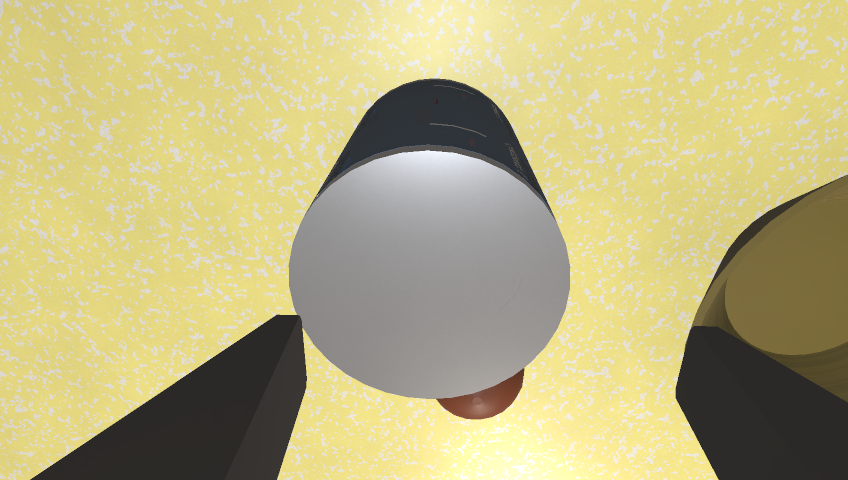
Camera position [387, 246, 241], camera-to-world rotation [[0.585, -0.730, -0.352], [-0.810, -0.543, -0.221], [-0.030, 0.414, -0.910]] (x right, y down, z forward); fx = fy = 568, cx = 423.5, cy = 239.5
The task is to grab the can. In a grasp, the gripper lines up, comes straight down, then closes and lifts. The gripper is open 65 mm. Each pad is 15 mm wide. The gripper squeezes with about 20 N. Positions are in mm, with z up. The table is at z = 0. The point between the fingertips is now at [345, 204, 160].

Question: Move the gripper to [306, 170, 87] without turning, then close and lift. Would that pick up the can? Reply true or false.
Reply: false

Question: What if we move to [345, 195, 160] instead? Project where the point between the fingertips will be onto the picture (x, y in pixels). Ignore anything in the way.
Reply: [529, 379]

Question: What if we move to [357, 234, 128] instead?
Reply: [399, 148]

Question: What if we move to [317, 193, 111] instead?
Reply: [444, 334]

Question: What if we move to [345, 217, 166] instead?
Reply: [428, 337]
